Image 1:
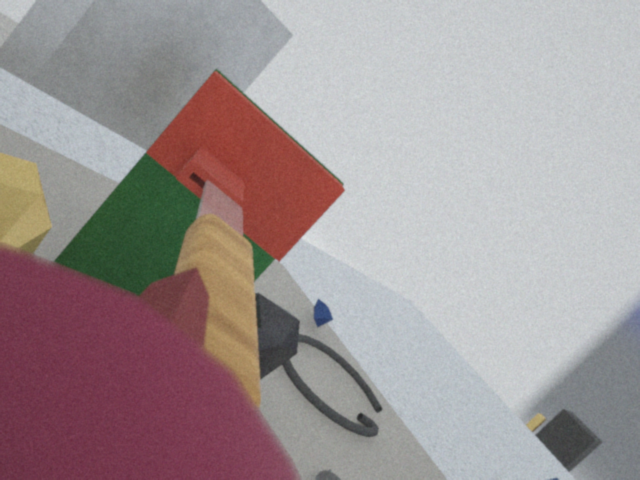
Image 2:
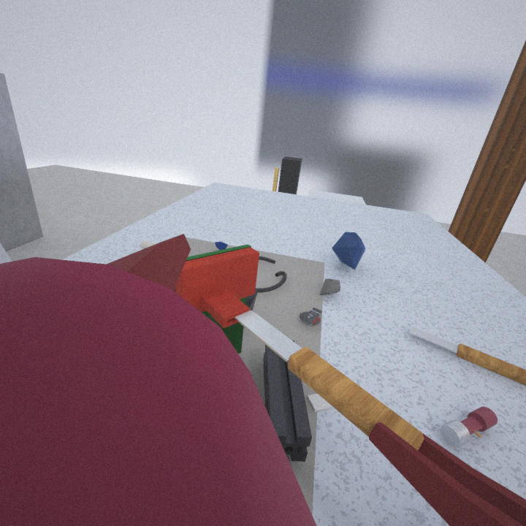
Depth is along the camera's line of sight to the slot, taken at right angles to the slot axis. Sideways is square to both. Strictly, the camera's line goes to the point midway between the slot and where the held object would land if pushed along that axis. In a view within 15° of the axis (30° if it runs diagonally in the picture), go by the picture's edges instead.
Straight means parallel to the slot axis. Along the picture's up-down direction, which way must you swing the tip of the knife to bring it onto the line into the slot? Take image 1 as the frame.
Downward
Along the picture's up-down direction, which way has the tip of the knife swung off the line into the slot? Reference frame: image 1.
Upward
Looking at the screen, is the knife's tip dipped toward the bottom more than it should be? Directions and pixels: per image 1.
No
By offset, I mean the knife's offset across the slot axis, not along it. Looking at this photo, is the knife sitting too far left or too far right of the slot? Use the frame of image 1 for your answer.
It's sitting too far right.
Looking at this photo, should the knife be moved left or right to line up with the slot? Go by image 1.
It should be moved left.
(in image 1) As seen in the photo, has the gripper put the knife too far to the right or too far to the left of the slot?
It has put it too far to the right.
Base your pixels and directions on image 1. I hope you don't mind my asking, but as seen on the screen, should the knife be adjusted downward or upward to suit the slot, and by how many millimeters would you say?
Upward, 1.7 mm
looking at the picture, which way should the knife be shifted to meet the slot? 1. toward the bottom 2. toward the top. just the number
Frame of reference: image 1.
2
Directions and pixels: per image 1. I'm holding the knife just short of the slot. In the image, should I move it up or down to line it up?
up
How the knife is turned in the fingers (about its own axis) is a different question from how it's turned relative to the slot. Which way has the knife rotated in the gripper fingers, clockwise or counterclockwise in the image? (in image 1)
Counterclockwise
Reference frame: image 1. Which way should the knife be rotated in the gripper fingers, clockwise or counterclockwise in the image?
Clockwise
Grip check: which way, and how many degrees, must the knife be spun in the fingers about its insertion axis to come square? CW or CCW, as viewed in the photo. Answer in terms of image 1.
CW 28°
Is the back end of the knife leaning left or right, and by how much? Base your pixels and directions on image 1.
Right, 2°
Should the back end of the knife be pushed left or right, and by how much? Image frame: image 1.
Left, 2°
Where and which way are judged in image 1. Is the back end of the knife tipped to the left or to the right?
right
